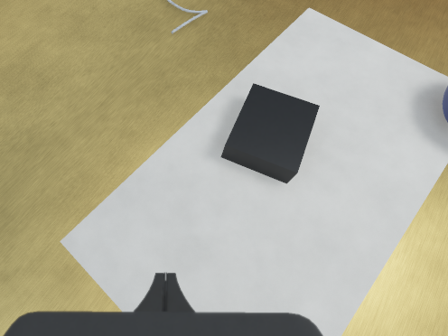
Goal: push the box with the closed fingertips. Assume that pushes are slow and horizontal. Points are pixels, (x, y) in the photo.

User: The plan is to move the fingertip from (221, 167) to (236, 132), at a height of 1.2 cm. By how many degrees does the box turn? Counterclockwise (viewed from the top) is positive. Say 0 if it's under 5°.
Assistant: -20
